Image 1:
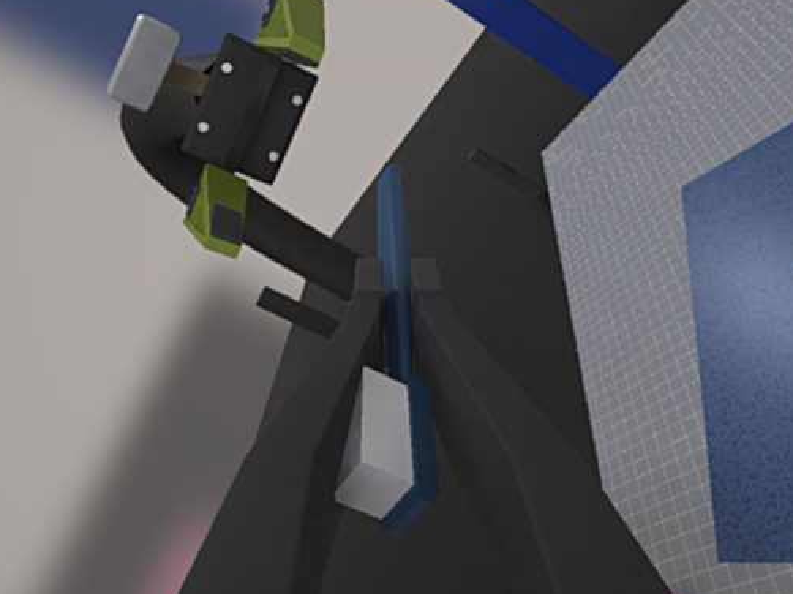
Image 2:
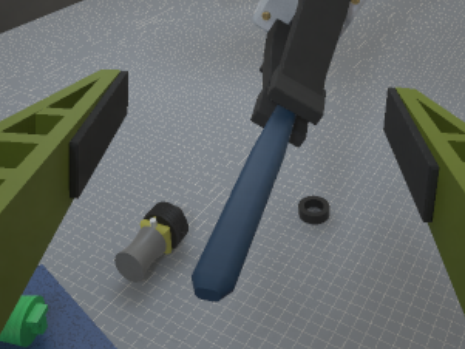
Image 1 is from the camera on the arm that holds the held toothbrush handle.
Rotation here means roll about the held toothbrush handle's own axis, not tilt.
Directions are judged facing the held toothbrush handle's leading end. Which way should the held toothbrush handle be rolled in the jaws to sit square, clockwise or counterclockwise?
Clockwise
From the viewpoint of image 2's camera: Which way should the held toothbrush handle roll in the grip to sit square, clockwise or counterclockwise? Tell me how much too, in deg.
32 deg clockwise
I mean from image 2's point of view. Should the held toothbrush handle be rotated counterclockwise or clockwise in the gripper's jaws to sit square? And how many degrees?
32 deg clockwise
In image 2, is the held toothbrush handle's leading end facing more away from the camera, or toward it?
Toward
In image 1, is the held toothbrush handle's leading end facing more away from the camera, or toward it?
Away
